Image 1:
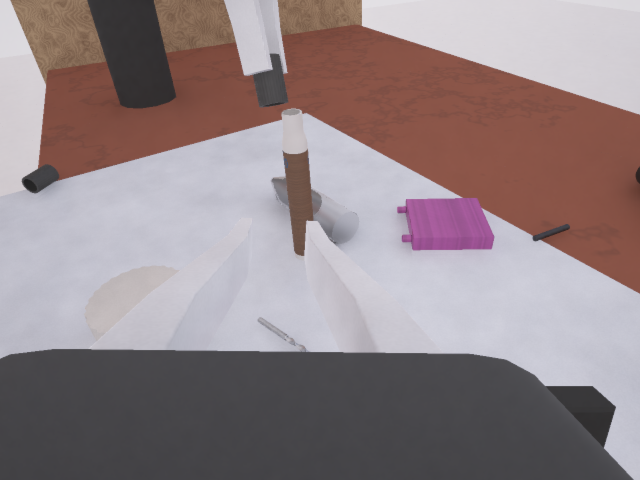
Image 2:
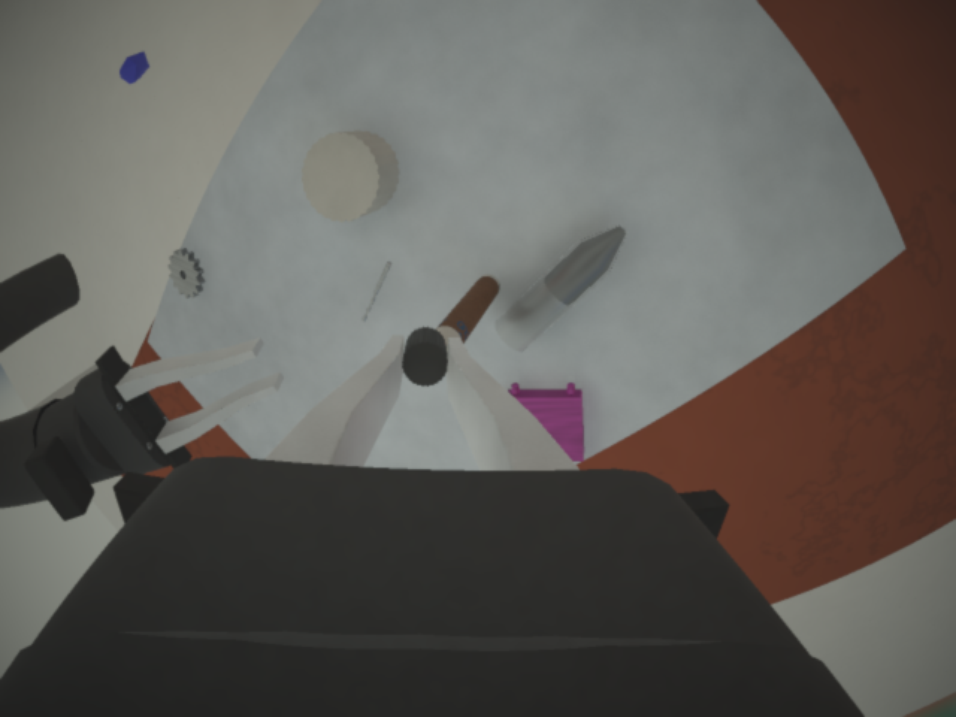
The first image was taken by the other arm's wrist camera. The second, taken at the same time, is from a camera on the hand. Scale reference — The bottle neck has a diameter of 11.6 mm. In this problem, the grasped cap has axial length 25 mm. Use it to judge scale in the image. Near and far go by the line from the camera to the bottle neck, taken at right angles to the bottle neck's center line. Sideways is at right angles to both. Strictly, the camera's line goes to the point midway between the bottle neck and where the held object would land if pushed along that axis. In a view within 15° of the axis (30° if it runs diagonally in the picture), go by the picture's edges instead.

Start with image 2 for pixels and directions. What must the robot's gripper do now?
Swing the grasped cap's back end 10° left and 23° away from the camera, pivoting on its leading end. Shift the grasped cap 6 mm right and 8 mm away from the camera. Then slide it straight on.
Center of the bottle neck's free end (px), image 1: (291, 112)
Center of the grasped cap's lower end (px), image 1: (273, 104)
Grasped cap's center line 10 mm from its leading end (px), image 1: (270, 85)
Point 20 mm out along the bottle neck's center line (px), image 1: (288, 75)
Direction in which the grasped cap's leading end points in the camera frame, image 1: [0.18, 0.96, 0.22]
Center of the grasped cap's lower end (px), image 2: (425, 346)
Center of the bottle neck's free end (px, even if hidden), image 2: (429, 363)
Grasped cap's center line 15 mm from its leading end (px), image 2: (425, 356)
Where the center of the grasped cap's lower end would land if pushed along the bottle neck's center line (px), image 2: (429, 342)
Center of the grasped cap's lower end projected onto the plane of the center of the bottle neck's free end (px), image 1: (274, 111)
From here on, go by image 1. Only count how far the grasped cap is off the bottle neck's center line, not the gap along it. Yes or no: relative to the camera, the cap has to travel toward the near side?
Yes
